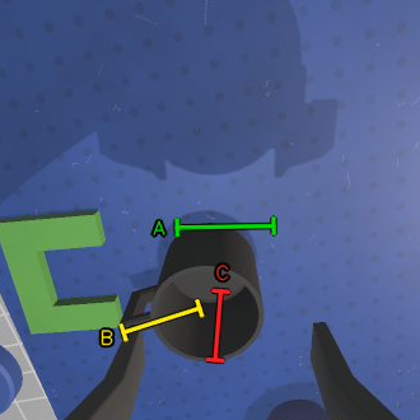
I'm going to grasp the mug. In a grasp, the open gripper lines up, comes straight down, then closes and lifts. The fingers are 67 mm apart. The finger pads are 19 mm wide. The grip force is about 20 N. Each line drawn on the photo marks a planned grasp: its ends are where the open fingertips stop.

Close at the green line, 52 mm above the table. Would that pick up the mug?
No.
